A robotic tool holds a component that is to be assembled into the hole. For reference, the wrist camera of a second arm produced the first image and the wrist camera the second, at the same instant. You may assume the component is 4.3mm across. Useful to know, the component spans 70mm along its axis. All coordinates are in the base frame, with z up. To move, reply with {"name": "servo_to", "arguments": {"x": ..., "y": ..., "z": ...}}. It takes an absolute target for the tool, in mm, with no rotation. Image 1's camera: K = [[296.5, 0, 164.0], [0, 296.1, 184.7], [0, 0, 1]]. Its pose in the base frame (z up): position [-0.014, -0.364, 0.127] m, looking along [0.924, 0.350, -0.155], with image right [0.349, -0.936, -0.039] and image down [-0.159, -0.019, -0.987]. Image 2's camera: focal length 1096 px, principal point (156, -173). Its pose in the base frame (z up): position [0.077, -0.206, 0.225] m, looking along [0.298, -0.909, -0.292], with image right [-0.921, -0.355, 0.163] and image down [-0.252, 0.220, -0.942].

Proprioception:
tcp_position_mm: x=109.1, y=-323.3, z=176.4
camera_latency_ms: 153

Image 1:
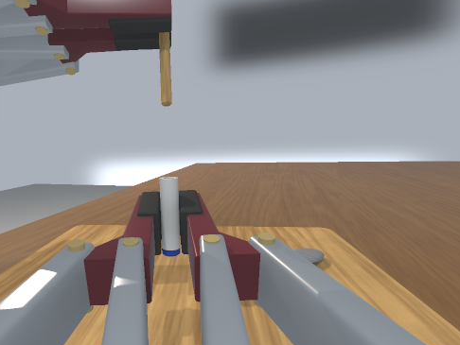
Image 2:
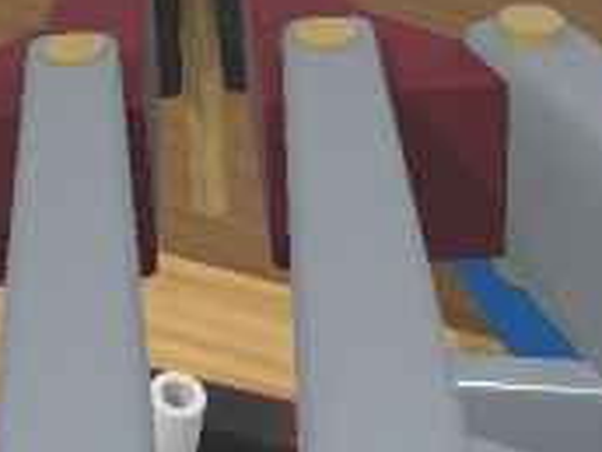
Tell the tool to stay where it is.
{"name": "servo_to", "arguments": {"x": 109.1, "y": -323.3, "z": 176.4}}

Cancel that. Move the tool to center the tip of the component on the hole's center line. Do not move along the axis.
{"name": "servo_to", "arguments": {"x": 109.1, "y": -323.3, "z": 176.4}}
